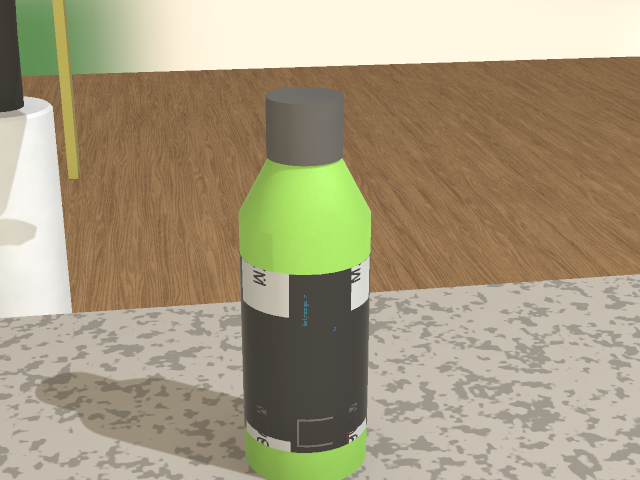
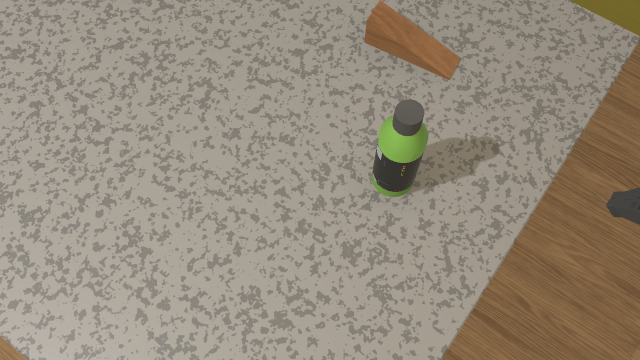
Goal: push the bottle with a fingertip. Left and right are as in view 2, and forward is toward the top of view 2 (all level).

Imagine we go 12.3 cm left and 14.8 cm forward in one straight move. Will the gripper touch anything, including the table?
No.
